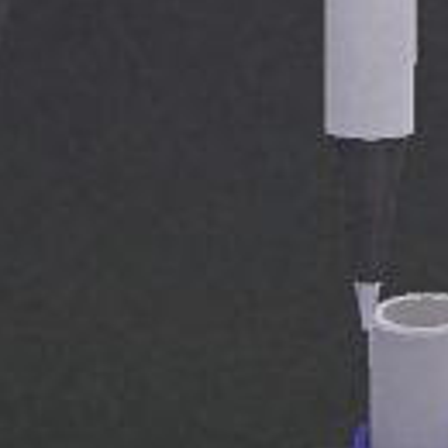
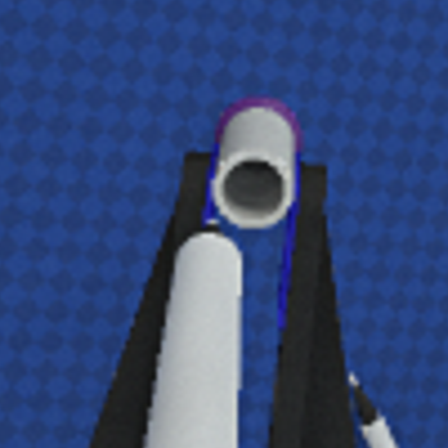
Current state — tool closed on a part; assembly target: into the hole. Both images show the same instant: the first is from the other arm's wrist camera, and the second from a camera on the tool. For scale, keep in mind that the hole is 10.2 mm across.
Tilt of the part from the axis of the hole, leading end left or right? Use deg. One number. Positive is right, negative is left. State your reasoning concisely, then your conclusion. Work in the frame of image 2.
Leading end at (212, 222)
50 mm back along its center line: (202, 328)
If it were straight, that would be at (192, 331)
The difference has a component of 9.4 px right
At about 7.8 px/mm, that's 9.4 / 7.8 = 1.2 mm
Its rear end leans asin(1.2 / 50) = 1° that way, so its leading end points left
Answer: -1

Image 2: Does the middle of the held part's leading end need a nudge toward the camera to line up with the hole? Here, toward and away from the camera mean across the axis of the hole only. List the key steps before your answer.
Image 2: leading end at (212, 222), hole at (253, 189)
Image 1: leading end at (367, 329), hole at (424, 311)
Let g be the gap along the axis, d the offset away from image 2's camera, and s the offset to the right in image 2
s ≈ -5.7 mm
In image 2 it looks 5.9 mm out along the axis: 0.26 g + 0.97 d + 0.04 s = 5.9
In image 1 it looks -1.8 mm out along the axis: 0.94 g - 0.35 d - 0.04 s = -1.8
Solving: g = 0.2 mm, d = 6.3 mm
Answer: Yes

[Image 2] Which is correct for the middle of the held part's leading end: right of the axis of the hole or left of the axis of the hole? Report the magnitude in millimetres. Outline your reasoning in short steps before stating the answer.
Leading end at (212, 222), hole at (253, 189)
Gap along the axis ≈ 0.2 mm
Pushed straight in, it lands at (212, 222)
Its miss has a component of 35.7 px left
Scale that way ≈ 6.21 px/mm
Offset = 35.7 / 6.21 = 5.7 mm
Answer: Left, 5.7 mm

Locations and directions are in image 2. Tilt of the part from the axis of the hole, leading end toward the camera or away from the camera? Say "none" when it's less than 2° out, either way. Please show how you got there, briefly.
If it were straight, the part would be seen about 16° from end-on
It's seen about 16° from end-on
Its rear end leans 16 - 16 = 0°
Answer: none
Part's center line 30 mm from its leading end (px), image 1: (370, 66)
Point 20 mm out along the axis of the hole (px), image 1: (423, 146)
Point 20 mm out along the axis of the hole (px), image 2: (250, 224)
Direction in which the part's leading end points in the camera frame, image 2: [-0.03, -0.14, 0.99]
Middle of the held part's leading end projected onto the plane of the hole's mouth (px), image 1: (367, 330)

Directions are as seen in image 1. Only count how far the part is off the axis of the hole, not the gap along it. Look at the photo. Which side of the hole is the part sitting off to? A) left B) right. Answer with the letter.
A

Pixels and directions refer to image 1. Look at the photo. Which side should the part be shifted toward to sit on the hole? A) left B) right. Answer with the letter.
B
